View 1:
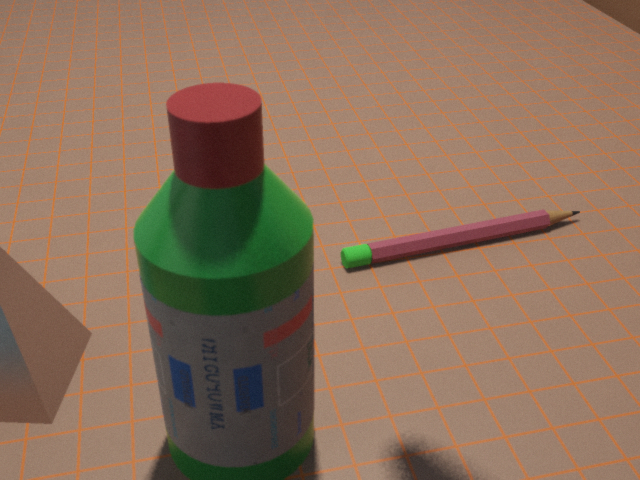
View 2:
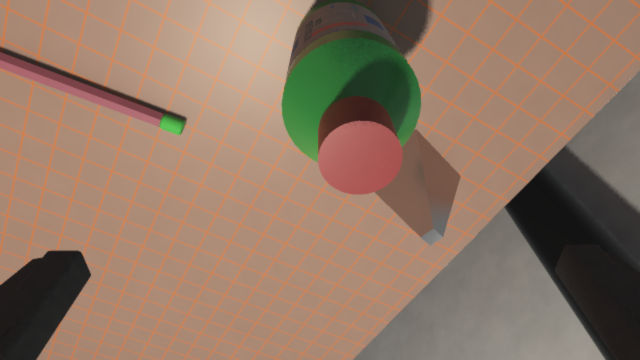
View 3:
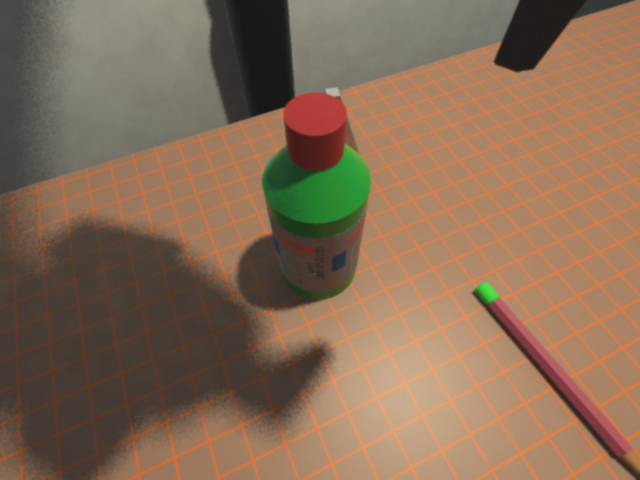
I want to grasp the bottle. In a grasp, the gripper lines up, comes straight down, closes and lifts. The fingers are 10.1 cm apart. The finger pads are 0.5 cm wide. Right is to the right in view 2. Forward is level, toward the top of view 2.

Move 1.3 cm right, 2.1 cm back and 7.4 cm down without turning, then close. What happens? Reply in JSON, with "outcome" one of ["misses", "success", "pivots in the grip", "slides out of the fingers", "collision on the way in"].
{"outcome": "slides out of the fingers"}
